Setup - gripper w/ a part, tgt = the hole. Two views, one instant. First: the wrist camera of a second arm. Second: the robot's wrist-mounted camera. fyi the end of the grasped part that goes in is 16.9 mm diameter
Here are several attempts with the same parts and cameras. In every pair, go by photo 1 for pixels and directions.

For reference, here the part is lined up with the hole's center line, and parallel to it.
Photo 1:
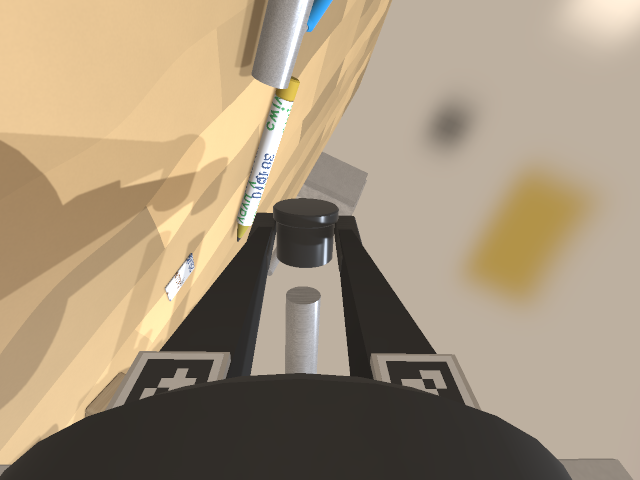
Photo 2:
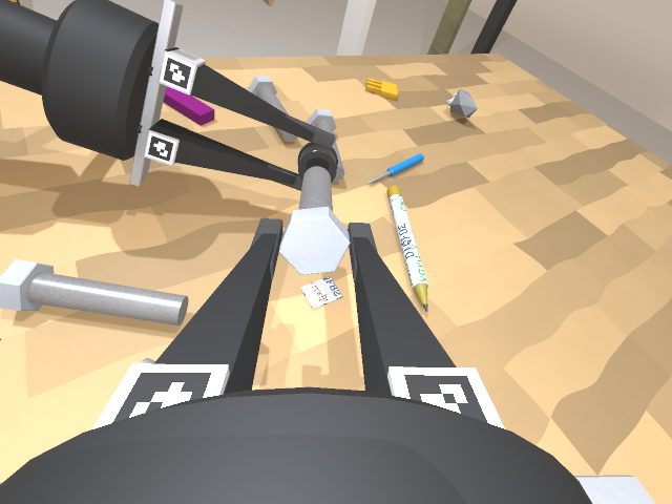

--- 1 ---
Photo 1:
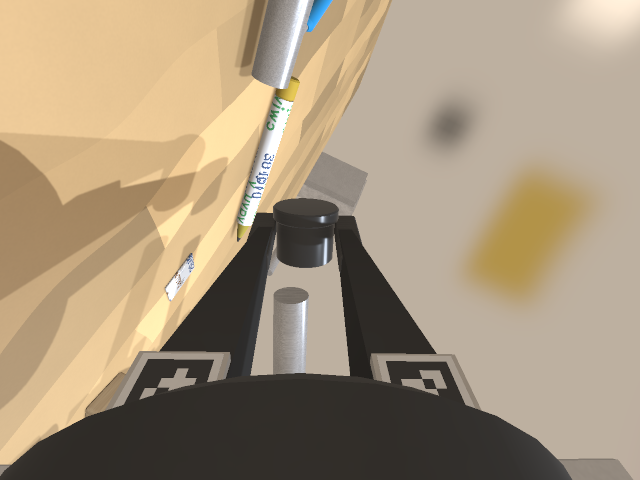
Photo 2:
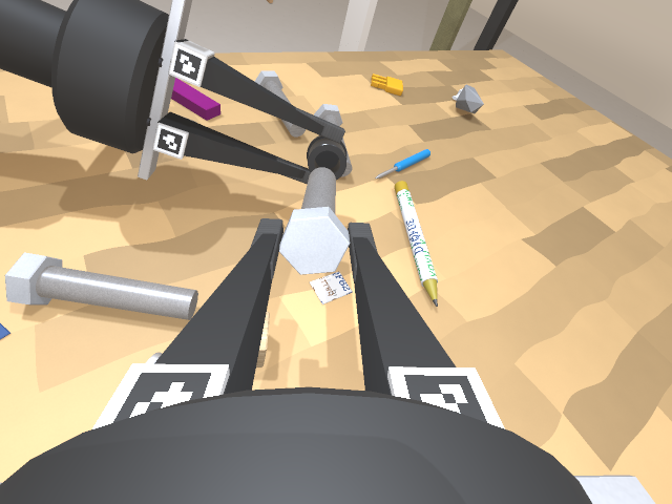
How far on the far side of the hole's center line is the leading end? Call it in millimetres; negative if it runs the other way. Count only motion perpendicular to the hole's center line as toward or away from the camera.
-0.9
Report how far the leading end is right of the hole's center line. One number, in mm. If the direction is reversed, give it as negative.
-5.9
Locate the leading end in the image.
(291, 295)
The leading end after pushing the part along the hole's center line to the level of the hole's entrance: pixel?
(291, 256)

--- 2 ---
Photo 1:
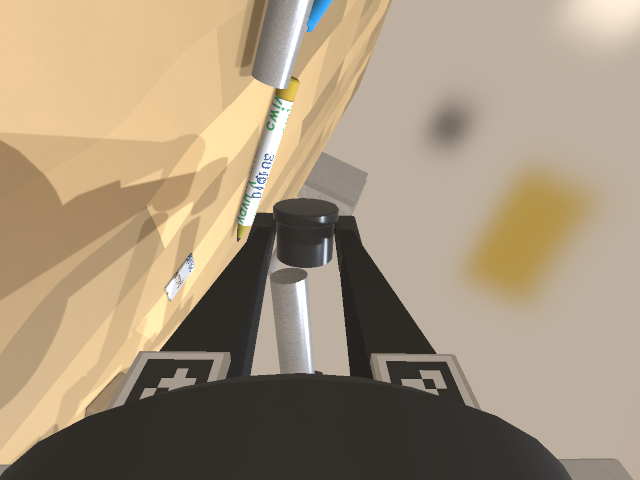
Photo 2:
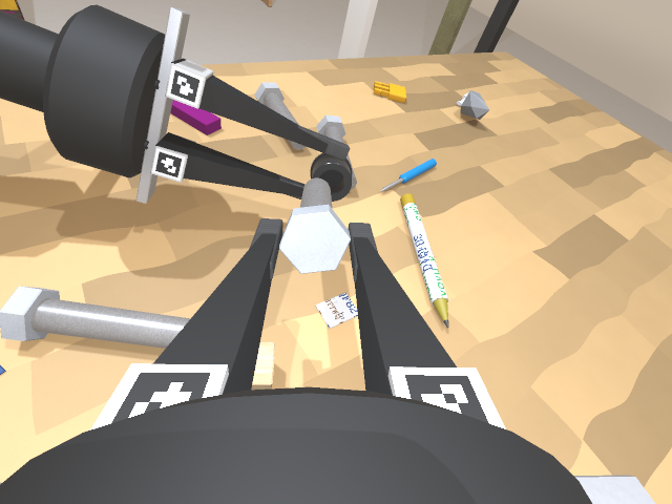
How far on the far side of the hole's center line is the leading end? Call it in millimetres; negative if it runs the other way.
-7.2
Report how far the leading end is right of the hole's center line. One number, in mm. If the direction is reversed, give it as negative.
-7.0
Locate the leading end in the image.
(288, 275)
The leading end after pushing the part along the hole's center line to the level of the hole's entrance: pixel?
(288, 262)

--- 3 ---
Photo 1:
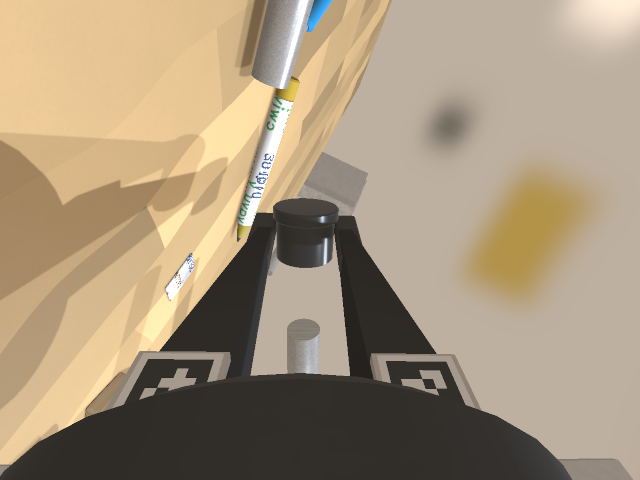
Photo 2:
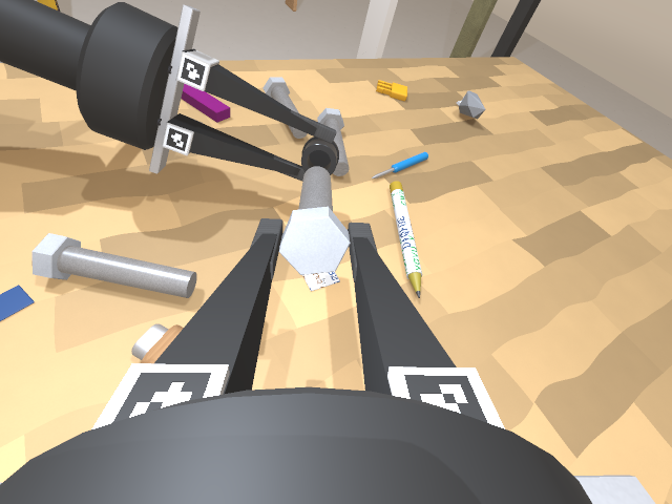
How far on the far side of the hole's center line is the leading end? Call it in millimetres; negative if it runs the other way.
+1.6
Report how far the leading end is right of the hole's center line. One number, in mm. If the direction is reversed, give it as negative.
+0.6
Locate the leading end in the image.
(303, 329)
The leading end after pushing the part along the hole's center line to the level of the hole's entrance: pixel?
(306, 254)

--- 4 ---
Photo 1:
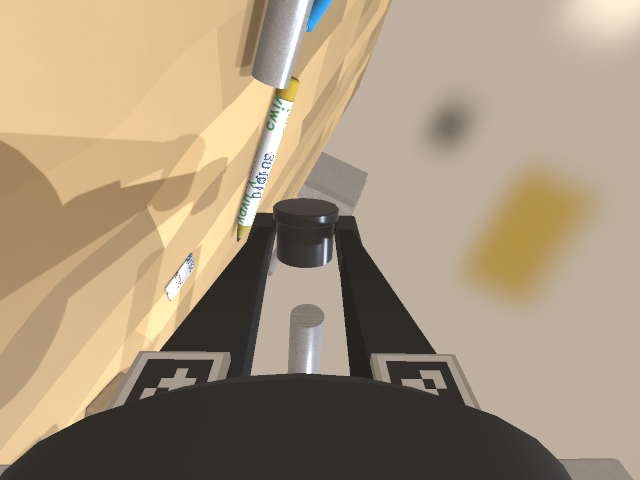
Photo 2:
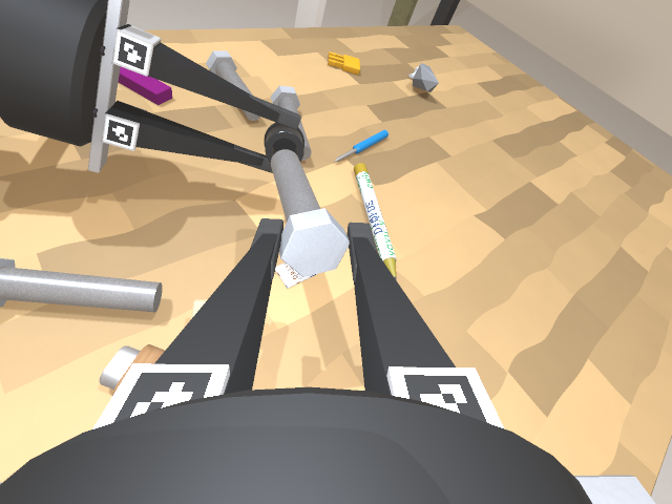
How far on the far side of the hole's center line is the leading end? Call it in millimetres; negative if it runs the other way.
-1.1
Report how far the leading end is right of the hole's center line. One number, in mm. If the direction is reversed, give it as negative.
+2.3
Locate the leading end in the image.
(307, 315)
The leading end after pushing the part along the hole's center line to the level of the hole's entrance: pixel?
(309, 257)
